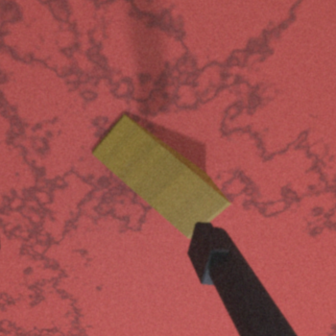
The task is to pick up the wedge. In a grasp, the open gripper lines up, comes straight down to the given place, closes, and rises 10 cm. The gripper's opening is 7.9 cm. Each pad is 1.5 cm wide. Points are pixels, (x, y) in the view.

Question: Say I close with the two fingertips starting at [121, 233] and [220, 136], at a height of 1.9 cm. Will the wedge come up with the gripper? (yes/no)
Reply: yes
